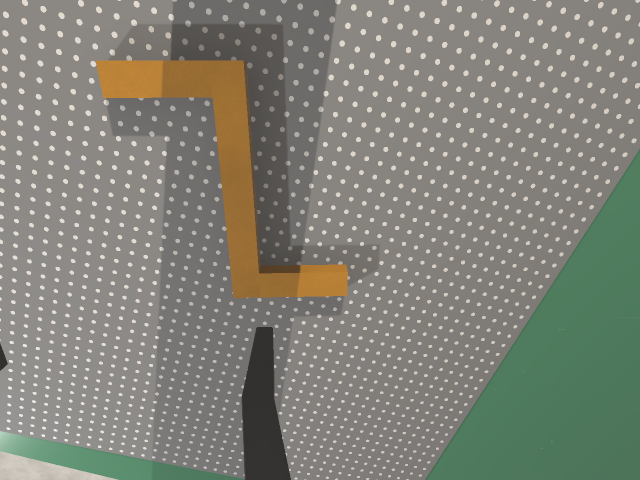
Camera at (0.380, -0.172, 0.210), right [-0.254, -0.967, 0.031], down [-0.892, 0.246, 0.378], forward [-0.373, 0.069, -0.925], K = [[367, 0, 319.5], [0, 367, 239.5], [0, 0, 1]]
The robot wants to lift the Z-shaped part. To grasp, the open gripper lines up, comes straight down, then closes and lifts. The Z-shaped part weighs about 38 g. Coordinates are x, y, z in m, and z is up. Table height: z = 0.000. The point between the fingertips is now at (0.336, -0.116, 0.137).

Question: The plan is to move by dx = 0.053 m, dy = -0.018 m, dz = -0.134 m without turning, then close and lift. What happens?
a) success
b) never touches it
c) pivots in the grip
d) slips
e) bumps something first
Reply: e
